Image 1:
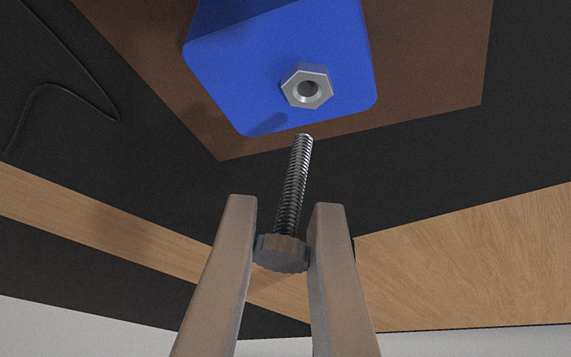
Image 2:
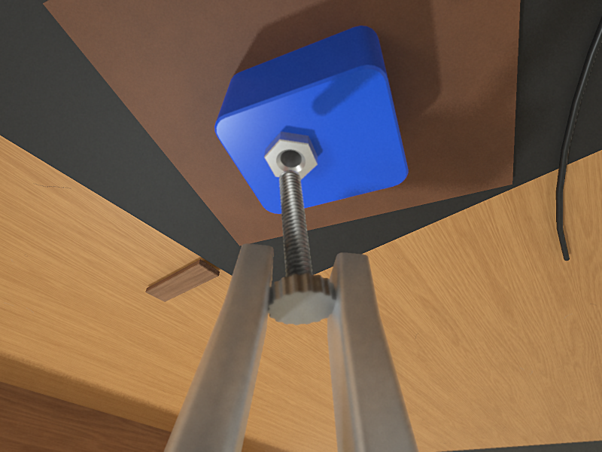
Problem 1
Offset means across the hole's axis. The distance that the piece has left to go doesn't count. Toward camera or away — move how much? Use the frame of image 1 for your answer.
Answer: 7.6 mm toward the camera.
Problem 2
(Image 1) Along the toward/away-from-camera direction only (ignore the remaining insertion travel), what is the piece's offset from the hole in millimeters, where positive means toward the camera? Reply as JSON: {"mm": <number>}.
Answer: {"mm": -7.6}
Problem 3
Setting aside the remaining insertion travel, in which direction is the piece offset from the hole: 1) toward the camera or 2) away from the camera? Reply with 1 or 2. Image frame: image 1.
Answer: 2
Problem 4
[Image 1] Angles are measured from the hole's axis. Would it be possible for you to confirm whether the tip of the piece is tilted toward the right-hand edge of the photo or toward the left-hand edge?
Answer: It is tilted toward the right-hand edge.
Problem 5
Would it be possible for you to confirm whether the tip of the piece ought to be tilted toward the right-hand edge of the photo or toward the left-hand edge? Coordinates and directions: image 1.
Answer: It ought to be tilted toward the left-hand edge.
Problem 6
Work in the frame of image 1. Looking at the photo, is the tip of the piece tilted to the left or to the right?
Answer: To the right.
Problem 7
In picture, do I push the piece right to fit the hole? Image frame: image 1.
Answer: Yes
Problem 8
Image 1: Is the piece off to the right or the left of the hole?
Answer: It's off to the left.
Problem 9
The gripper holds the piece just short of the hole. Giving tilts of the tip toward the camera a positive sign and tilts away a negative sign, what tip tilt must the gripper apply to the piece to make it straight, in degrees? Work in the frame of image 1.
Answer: +2°
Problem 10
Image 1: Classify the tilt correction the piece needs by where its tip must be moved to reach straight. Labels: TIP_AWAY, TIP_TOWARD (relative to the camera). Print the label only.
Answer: TIP_TOWARD
